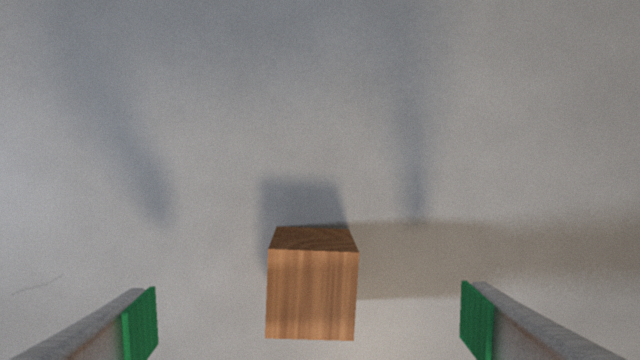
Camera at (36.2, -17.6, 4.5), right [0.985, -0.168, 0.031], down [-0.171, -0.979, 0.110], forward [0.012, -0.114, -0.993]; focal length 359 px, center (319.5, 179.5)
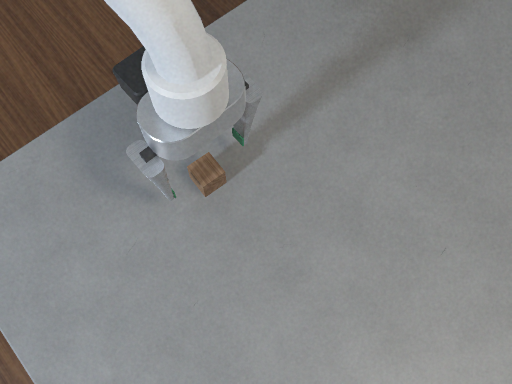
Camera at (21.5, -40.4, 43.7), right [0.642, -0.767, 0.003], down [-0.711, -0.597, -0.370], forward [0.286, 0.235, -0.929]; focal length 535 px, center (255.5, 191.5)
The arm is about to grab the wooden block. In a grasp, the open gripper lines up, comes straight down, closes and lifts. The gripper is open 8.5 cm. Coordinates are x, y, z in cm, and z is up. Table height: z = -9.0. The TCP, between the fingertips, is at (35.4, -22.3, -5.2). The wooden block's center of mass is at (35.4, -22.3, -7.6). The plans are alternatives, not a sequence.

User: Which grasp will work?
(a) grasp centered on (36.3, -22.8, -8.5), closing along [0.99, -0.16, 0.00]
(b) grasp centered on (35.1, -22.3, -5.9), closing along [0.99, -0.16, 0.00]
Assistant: (a)

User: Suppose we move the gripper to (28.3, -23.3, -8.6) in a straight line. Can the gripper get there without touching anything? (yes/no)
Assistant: no

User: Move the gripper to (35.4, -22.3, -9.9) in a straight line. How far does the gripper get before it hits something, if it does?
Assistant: About 3.8 cm

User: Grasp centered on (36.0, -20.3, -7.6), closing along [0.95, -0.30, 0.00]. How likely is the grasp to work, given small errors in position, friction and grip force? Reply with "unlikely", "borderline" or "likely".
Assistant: borderline

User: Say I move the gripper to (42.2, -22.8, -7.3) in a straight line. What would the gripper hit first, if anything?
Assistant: The wooden block

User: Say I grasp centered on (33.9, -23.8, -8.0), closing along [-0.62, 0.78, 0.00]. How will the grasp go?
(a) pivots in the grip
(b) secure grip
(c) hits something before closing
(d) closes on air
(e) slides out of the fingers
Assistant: e

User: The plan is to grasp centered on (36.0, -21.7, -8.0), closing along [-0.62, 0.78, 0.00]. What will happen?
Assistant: It's held firmly, and lifts cleanly.

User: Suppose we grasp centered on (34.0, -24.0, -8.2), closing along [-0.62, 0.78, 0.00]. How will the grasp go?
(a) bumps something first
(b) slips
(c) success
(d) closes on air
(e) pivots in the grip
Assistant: b

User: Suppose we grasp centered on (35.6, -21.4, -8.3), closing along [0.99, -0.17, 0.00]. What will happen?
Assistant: It's held firmly, and lifts cleanly.

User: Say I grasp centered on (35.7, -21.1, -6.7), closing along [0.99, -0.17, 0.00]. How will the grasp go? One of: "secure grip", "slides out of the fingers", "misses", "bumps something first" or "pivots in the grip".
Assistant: secure grip

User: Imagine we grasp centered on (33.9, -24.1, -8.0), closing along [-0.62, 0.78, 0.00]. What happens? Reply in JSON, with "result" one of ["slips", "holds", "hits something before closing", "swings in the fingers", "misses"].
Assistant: {"result": "slips"}
